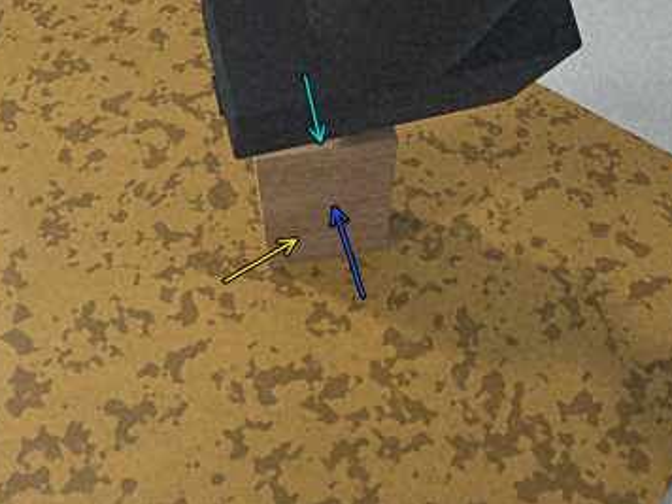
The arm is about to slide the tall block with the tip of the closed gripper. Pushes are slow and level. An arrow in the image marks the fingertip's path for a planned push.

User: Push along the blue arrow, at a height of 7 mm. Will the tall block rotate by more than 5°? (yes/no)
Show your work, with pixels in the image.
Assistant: The push goes from (363, 297) to (334, 208).
In the image, it goes mostly up.
The center of mass is at (321, 183). Projected to the push's height, it's at (322, 226).
The push's line passes right of the center of mass.
Pushing up, right of the center of mass, turns it counterclockwise.
Answer: yes
